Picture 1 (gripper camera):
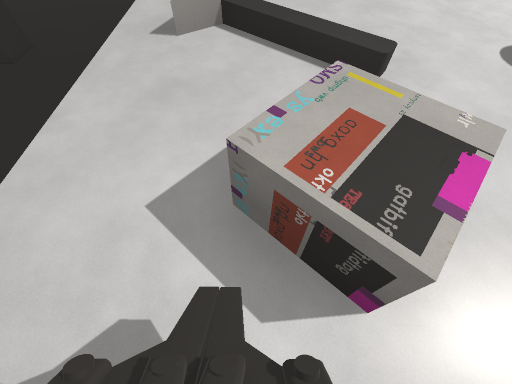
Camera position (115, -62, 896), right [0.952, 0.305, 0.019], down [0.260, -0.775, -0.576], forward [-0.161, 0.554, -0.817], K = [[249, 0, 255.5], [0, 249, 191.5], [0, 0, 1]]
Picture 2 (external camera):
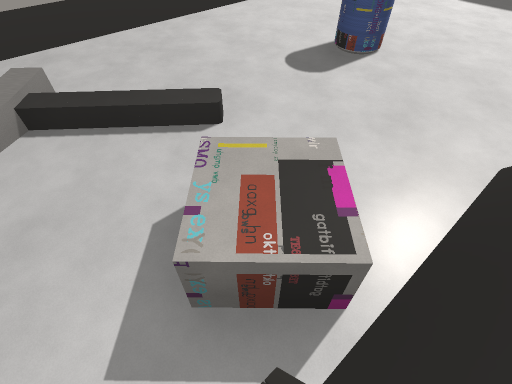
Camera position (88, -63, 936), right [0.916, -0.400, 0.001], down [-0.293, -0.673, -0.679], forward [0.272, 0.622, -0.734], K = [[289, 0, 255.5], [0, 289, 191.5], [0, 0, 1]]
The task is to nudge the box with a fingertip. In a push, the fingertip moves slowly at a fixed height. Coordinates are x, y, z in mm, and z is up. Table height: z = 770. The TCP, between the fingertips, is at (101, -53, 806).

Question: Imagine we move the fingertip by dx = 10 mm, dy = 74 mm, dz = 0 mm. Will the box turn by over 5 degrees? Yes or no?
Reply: Yes

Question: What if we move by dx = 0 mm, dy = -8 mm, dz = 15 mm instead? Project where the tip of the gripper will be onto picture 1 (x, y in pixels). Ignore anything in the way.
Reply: (201, 340)

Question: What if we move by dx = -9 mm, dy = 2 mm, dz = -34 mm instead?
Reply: (210, 320)
